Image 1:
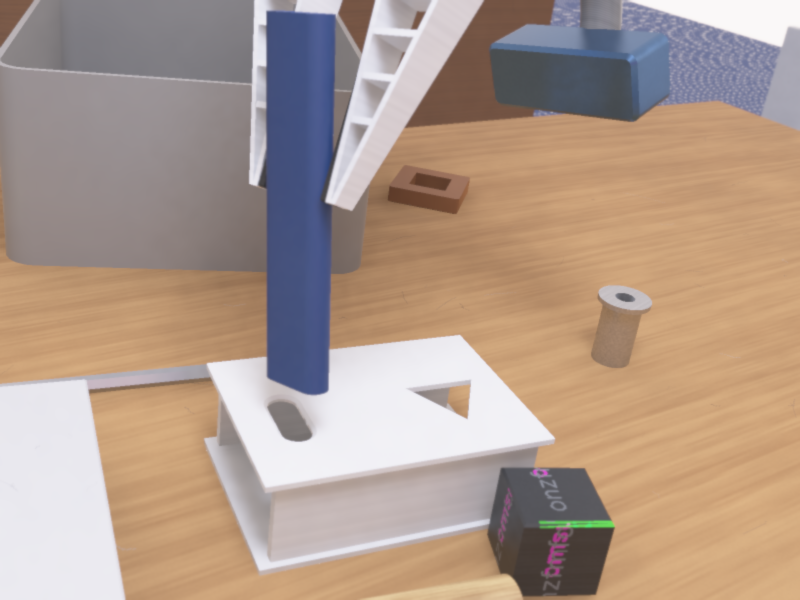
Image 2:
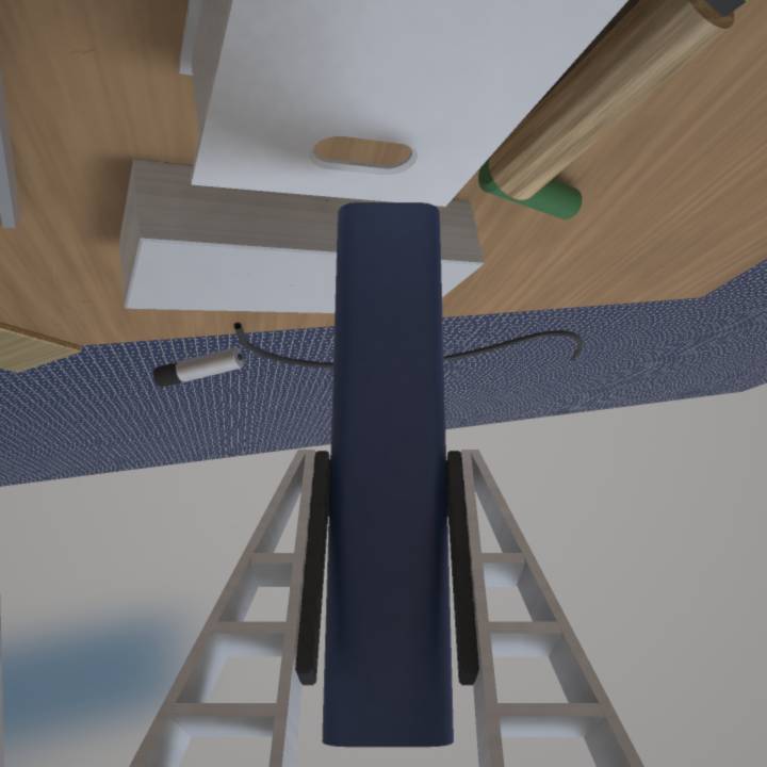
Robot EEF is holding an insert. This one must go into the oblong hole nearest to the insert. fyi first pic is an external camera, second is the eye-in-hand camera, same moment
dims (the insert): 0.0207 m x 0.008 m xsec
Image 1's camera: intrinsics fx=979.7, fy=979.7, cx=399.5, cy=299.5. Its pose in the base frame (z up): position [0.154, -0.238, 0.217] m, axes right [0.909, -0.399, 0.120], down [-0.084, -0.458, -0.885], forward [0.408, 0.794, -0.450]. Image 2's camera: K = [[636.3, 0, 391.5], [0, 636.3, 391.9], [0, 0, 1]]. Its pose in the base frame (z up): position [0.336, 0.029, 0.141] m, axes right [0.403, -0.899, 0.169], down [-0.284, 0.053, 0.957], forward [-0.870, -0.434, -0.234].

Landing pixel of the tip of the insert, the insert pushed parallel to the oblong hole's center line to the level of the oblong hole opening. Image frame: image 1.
(293,423)
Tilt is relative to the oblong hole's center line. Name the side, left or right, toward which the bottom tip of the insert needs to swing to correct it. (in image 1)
left
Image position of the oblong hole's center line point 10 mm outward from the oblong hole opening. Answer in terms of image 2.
(372,199)
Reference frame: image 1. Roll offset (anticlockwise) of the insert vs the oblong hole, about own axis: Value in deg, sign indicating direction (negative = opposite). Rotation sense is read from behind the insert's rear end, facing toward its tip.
24
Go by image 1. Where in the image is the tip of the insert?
(297,382)
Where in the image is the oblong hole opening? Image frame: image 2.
(364,156)
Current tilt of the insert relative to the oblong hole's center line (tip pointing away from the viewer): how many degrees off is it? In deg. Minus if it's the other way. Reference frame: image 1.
-10
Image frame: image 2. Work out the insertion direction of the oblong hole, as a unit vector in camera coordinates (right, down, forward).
[-0.17, -0.96, 0.23]
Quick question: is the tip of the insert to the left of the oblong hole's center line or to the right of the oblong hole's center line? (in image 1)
right
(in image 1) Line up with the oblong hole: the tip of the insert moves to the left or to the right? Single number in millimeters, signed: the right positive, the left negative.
-1
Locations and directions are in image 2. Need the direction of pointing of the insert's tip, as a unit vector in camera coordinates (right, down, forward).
[0.00, -0.95, 0.30]
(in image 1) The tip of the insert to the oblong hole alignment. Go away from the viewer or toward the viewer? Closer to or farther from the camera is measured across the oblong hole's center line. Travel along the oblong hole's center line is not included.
away
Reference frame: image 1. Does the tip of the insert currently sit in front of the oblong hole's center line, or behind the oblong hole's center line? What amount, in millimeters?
in front, 3 mm
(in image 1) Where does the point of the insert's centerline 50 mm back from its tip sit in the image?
(298,199)
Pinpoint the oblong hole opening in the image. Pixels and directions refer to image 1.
(289,417)
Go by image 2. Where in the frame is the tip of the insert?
(388,214)
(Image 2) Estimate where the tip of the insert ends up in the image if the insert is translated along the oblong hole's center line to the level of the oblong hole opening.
(378,157)
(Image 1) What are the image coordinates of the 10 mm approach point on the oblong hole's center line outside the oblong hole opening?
(292,386)
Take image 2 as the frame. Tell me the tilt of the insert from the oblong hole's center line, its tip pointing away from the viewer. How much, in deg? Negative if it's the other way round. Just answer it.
5
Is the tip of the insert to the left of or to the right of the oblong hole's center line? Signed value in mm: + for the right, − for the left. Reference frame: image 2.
3
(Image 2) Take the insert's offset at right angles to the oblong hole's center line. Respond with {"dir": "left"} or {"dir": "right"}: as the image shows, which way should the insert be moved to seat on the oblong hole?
{"dir": "left"}
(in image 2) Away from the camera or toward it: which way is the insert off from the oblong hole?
away
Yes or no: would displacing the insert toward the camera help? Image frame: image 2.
Yes
